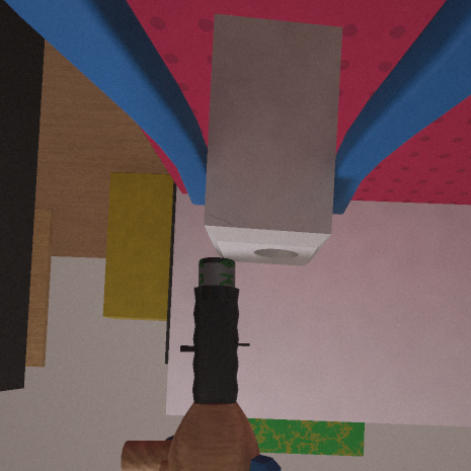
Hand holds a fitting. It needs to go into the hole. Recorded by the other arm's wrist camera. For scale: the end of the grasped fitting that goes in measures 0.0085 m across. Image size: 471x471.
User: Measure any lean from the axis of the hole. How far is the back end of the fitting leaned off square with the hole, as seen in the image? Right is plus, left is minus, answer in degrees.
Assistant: 2°
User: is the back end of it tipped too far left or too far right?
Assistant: right
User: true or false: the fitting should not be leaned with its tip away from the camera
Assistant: true
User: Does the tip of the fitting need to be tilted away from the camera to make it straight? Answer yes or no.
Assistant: no
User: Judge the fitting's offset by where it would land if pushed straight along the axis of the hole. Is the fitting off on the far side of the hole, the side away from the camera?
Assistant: Yes
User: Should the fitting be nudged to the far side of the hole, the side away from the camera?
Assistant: No
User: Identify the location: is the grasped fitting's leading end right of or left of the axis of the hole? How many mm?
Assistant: 12.8 mm left
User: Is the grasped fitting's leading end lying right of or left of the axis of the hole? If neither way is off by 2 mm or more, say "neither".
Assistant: Left
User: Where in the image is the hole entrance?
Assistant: x=276, y=253
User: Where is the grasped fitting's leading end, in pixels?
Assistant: x=217, y=261
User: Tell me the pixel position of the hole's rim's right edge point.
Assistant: x=298, y=255
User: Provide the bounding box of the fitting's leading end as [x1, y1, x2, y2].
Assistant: [199, 257, 234, 264]
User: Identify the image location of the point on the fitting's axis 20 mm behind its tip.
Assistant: x=216, y=346
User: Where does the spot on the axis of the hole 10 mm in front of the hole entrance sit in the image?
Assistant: x=273, y=301
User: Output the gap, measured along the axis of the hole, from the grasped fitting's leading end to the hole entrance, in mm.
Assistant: 0.3
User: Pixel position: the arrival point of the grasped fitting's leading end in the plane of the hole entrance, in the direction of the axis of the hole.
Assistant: x=217, y=259
